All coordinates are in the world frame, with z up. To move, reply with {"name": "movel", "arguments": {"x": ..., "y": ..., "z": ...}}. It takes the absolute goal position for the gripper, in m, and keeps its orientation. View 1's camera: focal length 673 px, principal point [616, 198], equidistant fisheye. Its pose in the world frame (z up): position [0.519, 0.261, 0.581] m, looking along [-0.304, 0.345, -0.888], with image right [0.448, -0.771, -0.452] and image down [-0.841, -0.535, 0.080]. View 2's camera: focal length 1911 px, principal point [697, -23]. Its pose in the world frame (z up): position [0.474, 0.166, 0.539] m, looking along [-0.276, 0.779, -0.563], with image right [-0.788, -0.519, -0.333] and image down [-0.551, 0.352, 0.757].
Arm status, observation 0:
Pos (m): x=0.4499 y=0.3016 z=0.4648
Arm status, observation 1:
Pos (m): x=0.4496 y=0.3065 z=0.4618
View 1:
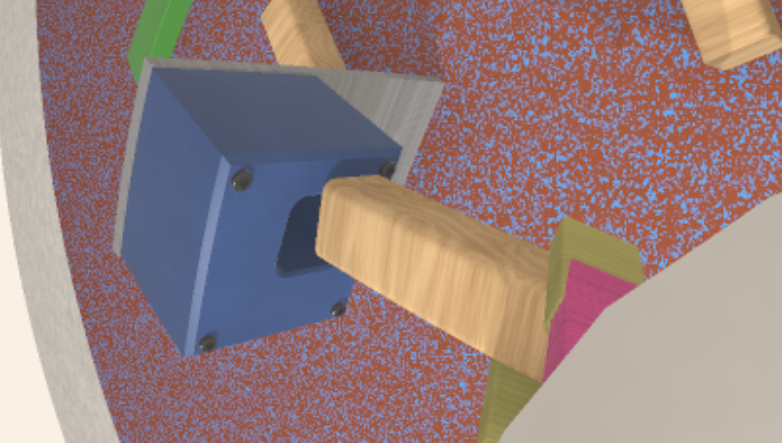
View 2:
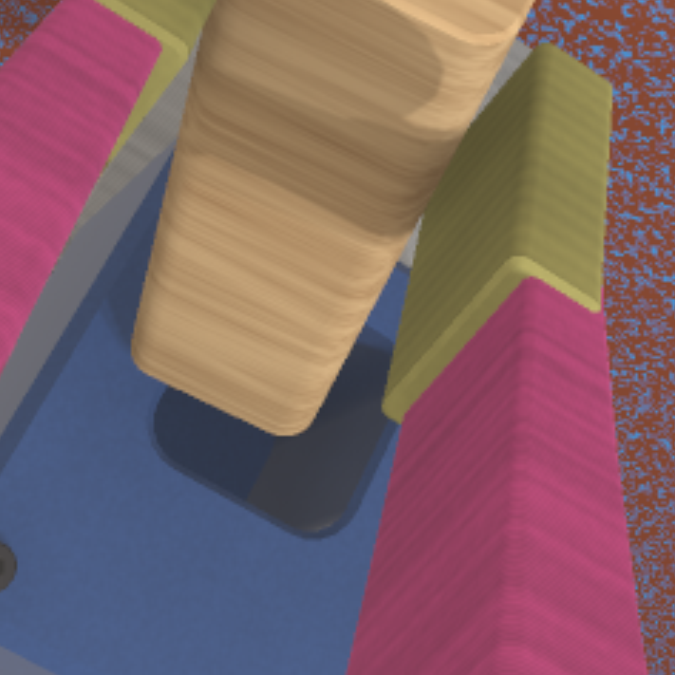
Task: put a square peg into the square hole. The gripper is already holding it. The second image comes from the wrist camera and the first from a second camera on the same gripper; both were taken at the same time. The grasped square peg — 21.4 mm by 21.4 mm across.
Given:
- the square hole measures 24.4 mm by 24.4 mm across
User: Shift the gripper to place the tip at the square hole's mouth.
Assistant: {"name": "movel", "arguments": {"x": 0.4415, "y": 0.3102, "z": 0.4659}}

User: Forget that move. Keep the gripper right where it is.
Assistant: {"name": "movel", "arguments": {"x": 0.4496, "y": 0.3065, "z": 0.4618}}

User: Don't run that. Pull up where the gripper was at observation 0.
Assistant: x=0.4499 y=0.3016 z=0.4648
